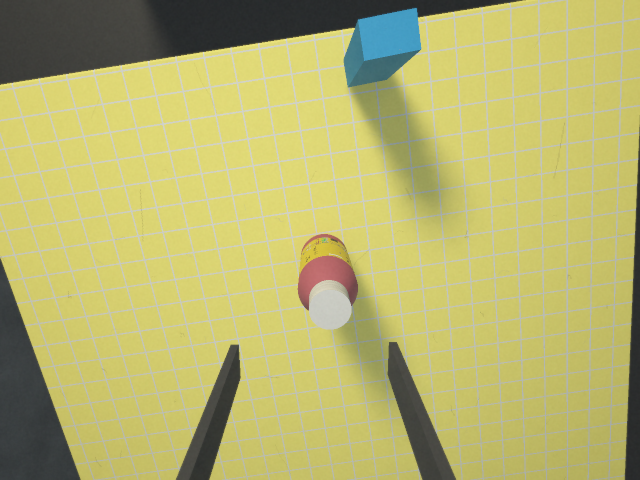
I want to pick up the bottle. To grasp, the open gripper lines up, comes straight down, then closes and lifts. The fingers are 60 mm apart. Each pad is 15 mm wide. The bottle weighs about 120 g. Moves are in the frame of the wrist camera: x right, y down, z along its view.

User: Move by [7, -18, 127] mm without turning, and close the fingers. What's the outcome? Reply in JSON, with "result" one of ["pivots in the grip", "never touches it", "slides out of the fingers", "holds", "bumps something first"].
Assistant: {"result": "holds"}

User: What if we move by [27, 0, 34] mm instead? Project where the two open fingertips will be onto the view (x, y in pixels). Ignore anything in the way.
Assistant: [309, 338] and [431, 336]

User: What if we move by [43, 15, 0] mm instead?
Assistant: [347, 396] and [494, 394]
